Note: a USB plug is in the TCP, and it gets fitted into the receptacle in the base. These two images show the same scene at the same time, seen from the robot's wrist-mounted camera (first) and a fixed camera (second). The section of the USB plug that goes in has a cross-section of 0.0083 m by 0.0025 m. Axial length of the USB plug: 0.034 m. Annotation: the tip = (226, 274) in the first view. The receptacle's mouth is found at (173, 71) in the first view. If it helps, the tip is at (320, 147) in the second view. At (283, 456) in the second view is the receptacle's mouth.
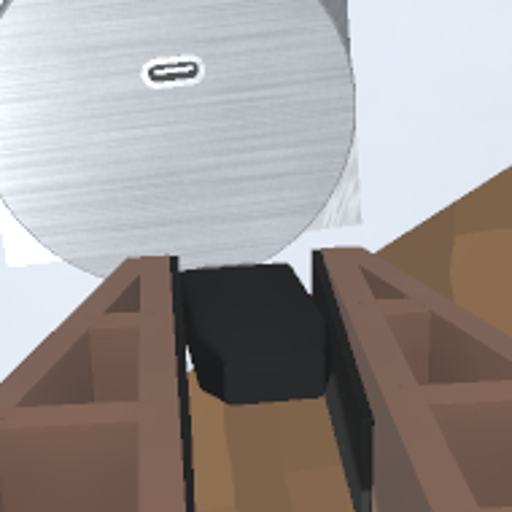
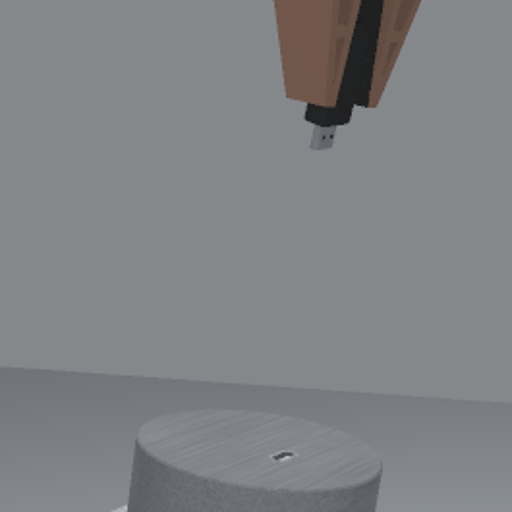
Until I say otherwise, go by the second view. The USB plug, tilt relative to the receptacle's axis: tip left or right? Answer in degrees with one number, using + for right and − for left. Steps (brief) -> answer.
Tip at (320, 147)
10 mm back along its center line: (329, 110)
If it were straight, that would be at (326, 109)
The difference has a component of 2.9 px right
At about 3.96 px/mm, that's 2.9 / 3.96 = 0.7 mm
Its rear end leans asin(0.7 / 10) = 4° that way, so its tip points left
So: -4
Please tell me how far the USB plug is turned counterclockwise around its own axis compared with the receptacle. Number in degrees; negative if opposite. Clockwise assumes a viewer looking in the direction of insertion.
-4
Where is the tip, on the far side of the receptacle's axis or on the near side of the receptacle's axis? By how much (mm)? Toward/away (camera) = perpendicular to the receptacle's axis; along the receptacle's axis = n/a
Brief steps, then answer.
The second view: tip at (320, 147), receptacle at (283, 456)
The first view: tip at (226, 274), receptacle at (173, 71)
Let g be the gap along the axis, d the offset away from the second view's camera, and s the offset to the right in the second view
s ≈ -1.9 mm
In the second view it looks 80.0 mm out along the axis: 0.95 g + 0.31 d = 80.0
In the first view it looks 3.9 mm across the axis (right is positive): -0.88 d - 0.48 s = 3.9
Solving: g = 85.3 mm, d = -3.4 mm
So: Near side, 3.4 mm
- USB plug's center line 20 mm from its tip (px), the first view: (252, 330)
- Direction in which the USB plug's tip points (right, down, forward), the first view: [-0.15, -0.27, 0.95]
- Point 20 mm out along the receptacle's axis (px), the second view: (293, 386)
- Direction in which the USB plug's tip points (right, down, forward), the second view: [-0.26, 0.90, 0.36]
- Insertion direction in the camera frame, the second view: [-0.17, 0.95, 0.25]
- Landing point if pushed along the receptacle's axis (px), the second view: (275, 458)
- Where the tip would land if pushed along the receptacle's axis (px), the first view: (195, 70)
